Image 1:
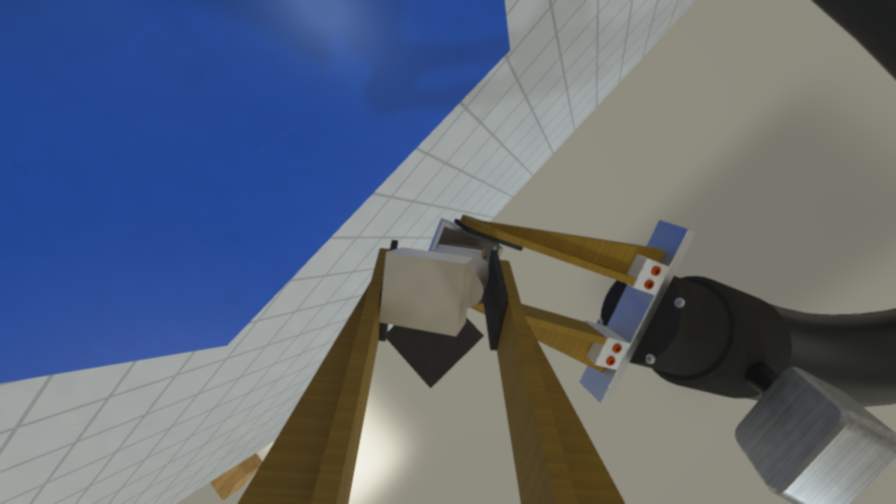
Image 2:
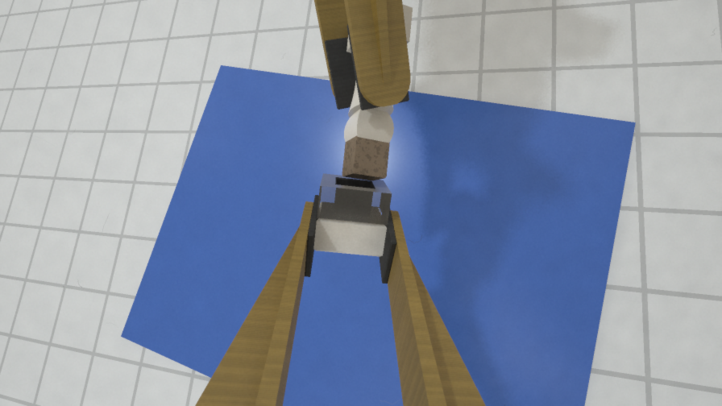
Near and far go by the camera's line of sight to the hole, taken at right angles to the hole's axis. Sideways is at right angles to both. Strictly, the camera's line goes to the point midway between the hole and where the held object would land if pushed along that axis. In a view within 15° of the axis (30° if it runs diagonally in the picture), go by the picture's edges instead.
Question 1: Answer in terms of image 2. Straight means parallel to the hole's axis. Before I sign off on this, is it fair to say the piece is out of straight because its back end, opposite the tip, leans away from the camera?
Yes
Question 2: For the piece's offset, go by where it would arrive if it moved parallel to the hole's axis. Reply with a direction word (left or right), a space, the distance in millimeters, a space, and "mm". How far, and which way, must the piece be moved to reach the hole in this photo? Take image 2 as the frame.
left 3.3 mm
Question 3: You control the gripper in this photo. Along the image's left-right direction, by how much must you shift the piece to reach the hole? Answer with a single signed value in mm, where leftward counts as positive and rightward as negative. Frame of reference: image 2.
+3.3 mm
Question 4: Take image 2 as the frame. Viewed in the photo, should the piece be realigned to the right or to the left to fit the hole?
Left
